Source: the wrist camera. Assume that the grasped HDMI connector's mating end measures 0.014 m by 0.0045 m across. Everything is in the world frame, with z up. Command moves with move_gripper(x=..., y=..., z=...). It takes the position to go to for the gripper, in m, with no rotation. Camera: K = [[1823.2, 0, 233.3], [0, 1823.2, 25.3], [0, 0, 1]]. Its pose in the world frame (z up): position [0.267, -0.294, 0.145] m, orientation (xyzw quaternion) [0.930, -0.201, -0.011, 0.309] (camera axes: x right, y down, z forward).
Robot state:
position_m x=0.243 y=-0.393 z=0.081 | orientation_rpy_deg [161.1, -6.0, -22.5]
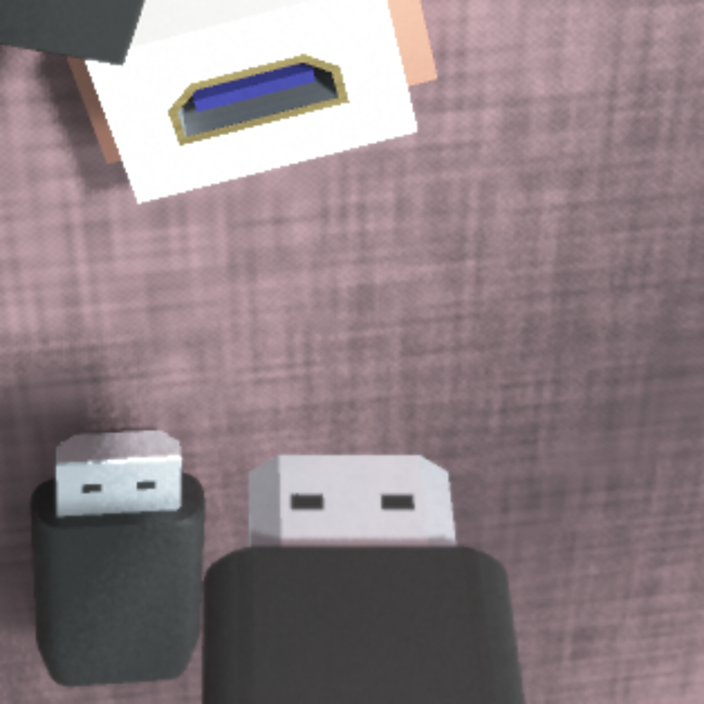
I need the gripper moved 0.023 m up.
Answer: move_gripper(x=0.243, y=-0.393, z=0.104)
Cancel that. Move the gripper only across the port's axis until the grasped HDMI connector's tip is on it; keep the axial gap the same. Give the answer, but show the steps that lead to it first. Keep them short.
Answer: Now at x=0.243 y=-0.393 z=0.081
Move by x=-0.002 y=0.000 z=0.000
x: 0.243 - 0.002 = 0.241
y: -0.393 + 0.000 = -0.393
z: 0.081 + 0.000 = 0.081
Final answer: move_gripper(x=0.241, y=-0.393, z=0.081)
